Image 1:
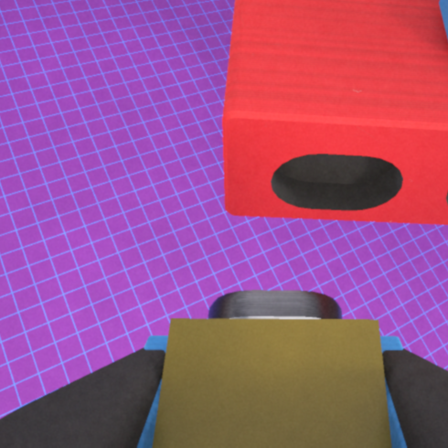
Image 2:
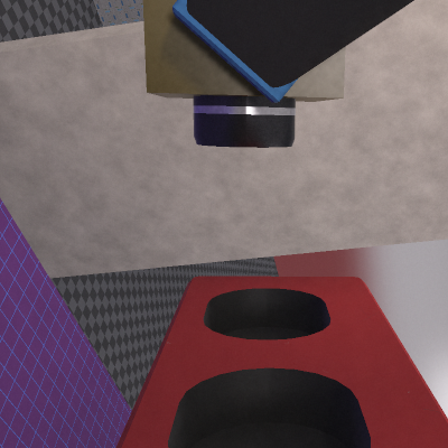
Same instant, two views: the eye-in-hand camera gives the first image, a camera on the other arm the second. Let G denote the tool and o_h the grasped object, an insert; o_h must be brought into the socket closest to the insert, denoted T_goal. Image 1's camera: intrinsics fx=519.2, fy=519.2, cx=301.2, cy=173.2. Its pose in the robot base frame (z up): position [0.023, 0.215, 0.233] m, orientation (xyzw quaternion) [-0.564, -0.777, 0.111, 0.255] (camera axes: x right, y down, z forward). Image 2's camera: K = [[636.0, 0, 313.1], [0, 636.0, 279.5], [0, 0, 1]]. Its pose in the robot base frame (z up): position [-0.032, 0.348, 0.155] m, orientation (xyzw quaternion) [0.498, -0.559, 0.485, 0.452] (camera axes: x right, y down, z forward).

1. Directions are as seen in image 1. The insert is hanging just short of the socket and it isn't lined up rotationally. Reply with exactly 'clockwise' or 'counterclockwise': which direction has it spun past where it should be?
counterclockwise

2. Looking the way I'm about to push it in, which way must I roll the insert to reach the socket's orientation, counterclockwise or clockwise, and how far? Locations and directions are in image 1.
Clockwise, 3.1°.

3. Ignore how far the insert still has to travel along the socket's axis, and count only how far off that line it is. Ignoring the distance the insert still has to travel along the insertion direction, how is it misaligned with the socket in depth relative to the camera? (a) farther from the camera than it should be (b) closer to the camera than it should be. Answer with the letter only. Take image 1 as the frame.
a

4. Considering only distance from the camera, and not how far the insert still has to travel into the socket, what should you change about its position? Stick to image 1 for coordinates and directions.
Move it closer to the camera

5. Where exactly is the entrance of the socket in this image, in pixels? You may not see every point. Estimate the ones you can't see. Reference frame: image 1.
[336, 184]

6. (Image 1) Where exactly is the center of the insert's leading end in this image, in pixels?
[275, 308]

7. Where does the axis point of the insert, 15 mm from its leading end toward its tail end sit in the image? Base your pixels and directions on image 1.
[274, 385]

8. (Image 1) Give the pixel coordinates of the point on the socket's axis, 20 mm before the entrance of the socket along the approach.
[342, 262]

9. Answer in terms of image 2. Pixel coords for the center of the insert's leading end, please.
[244, 143]

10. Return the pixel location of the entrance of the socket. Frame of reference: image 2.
[267, 310]

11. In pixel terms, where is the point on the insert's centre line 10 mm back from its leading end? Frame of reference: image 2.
[244, 88]

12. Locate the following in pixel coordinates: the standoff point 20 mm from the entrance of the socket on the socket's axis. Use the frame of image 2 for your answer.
[267, 198]

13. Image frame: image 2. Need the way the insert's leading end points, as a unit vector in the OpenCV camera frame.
[-0.02, 0.97, 0.25]

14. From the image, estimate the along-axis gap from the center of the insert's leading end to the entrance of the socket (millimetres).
28.4

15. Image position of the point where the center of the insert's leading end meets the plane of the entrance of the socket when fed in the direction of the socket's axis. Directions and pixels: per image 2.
[244, 290]

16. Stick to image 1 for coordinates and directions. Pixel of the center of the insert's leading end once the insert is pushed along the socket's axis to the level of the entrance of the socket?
[277, 192]
